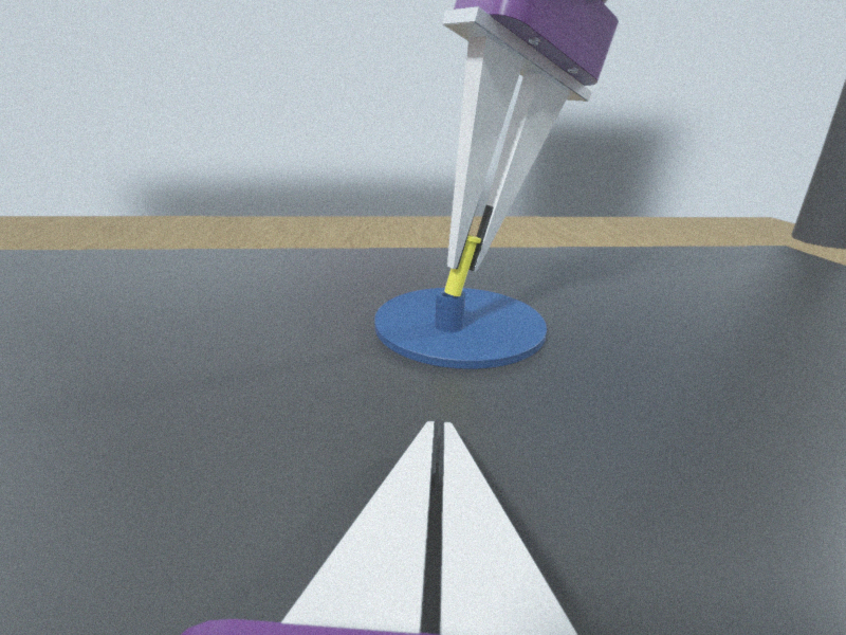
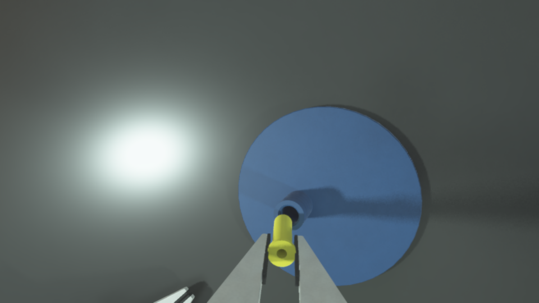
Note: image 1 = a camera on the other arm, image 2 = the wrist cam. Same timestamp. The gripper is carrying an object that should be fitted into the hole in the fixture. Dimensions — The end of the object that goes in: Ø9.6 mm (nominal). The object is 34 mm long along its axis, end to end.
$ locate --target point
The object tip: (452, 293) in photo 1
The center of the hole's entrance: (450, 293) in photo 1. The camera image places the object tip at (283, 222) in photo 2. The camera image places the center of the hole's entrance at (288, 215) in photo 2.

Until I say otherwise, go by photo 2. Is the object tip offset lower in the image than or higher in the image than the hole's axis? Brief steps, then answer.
Tip at (283, 222), hole at (288, 215)
Gap along the axis ≈ 1.9 mm
Pushed straight in, it lands at (284, 221)
Its miss has a component of 6.4 px down in the image
Scale that way ≈ 1.77 px/mm
Offset = 6.4 / 1.77 = 3.6 mm
Answer: lower
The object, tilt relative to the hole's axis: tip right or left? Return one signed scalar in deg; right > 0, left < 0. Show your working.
Tip at (283, 222)
30 mm back along its center line: (281, 249)
If it were straight, that would be at (264, 244)
The difference has a component of 16.9 px right
At about 2.08 px/mm, that's 16.9 / 2.08 = 8.1 mm
Its tail end leans asin(8.1 / 30) = 16° that way, so its tip points left
Answer: -16
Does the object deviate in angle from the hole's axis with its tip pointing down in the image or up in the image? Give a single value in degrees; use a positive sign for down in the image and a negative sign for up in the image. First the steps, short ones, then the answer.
Tip at (283, 222)
30 mm back along its center line: (281, 249)
If it were straight, that would be at (264, 244)
The difference has a component of 4.2 px down in the image
At about 2.06 px/mm, that's 4.2 / 2.06 = 2.0 mm
Its tail end leans asin(2.0 / 30) = 4° that way, so its tip points up in the image
Answer: -4
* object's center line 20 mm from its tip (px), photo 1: (462, 259)
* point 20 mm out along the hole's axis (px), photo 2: (277, 228)
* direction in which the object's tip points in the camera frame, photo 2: [0.05, -0.22, 0.97]
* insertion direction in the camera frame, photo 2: [0.32, -0.14, 0.94]
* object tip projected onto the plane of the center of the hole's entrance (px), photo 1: (452, 296)
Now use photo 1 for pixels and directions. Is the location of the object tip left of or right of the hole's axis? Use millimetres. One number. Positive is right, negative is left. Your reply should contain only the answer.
+0.8
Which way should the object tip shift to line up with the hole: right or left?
left
